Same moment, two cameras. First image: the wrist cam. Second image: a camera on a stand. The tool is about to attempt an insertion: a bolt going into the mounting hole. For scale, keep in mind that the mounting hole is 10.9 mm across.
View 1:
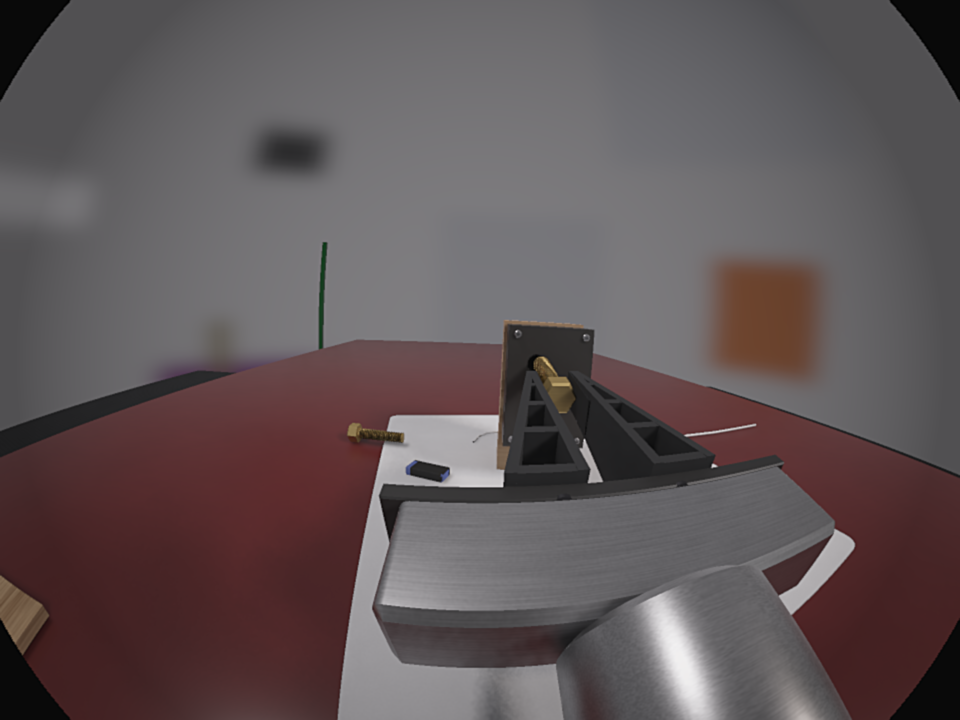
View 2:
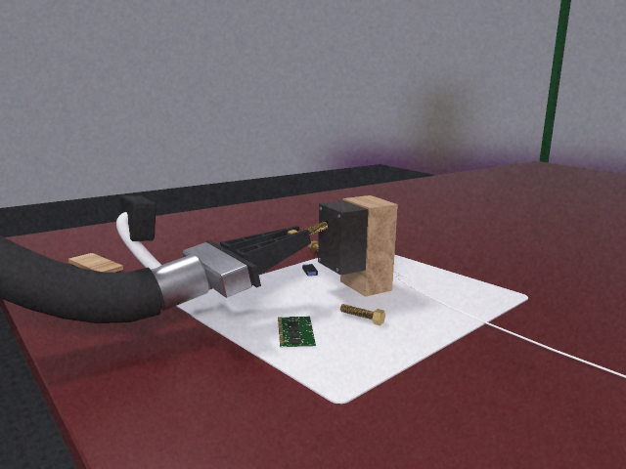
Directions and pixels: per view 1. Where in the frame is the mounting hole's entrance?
(536, 364)
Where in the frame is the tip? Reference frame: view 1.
(541, 364)
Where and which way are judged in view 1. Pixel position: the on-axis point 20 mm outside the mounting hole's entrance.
(540, 368)
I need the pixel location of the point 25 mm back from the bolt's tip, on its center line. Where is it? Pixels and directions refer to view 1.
(549, 378)
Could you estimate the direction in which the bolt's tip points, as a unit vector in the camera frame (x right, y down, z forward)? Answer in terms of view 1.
[0.00, -0.30, 0.95]
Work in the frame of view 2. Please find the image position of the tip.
(325, 225)
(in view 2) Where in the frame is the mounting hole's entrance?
(325, 224)
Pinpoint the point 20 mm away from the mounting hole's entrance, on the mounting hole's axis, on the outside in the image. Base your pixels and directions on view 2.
(311, 226)
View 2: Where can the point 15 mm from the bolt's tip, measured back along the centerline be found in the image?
(315, 228)
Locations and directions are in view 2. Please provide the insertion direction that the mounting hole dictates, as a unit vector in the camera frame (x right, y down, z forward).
[0.87, -0.13, 0.48]
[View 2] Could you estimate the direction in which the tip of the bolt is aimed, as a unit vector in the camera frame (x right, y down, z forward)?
[0.83, -0.32, 0.47]
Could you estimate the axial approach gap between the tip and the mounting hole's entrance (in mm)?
2.0
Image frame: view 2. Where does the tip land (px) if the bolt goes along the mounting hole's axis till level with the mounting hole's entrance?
(327, 224)
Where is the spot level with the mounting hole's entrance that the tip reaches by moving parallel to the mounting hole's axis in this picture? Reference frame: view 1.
(540, 363)
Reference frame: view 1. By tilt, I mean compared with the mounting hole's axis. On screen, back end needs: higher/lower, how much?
Higher, 11°
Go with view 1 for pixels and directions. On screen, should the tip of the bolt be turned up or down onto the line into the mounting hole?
down
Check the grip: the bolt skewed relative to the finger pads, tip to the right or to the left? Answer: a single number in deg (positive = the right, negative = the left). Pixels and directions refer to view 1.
0
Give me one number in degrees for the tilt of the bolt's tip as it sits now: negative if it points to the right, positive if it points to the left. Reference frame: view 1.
+3°
